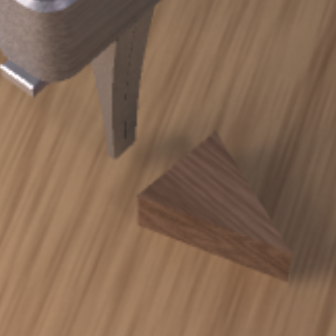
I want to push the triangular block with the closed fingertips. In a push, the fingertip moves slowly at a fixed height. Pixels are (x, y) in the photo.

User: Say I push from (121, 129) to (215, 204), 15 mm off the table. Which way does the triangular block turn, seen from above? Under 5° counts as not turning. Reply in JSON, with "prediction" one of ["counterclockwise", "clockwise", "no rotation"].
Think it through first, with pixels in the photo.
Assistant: In the photo, it goes mostly right.
The center of mass is at (213, 207).
The push's line passes through the center of mass.
Pushing right, through the center of mass, slides it with almost no turn.
Answer: {"prediction": "no rotation"}
